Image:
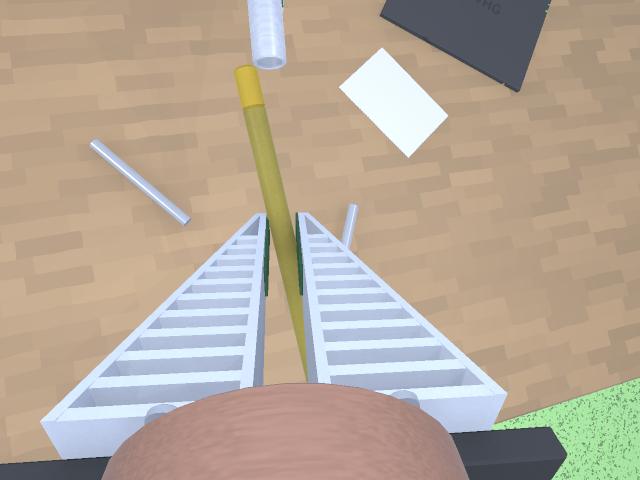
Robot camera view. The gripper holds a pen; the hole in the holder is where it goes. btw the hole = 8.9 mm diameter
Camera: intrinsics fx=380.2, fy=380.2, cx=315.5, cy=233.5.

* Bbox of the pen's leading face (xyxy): [235, 64, 253, 70]
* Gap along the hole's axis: 3.3 mm
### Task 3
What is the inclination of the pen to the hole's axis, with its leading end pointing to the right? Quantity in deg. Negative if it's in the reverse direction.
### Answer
-8
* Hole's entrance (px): [269, 63]
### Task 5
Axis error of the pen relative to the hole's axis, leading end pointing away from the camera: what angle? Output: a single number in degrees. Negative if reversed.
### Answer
-5
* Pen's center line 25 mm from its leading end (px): [261, 141]
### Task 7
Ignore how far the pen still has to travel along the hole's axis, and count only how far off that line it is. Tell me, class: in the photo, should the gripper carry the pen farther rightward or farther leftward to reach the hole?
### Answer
It should carry it farther rightward.
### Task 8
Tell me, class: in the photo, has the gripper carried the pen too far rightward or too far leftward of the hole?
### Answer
It has carried it too far leftward.
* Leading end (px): [244, 67]
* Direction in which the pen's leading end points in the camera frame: [-0.21, -0.97, -0.14]
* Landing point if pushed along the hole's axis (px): [243, 57]
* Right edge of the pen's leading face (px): [253, 66]
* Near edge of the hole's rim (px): [269, 58]
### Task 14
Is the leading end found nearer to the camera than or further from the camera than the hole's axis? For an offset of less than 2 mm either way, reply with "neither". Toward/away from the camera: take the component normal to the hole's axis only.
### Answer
Nearer
